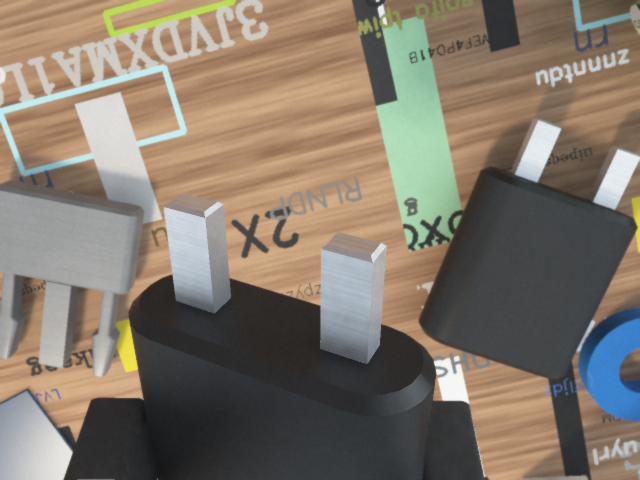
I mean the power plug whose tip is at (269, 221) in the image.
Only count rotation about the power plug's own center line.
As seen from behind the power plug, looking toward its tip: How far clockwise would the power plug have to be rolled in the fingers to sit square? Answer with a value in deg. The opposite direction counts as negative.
+26

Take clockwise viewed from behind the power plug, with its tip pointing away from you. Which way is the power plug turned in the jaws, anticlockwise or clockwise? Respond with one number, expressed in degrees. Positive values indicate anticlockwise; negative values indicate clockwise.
+26
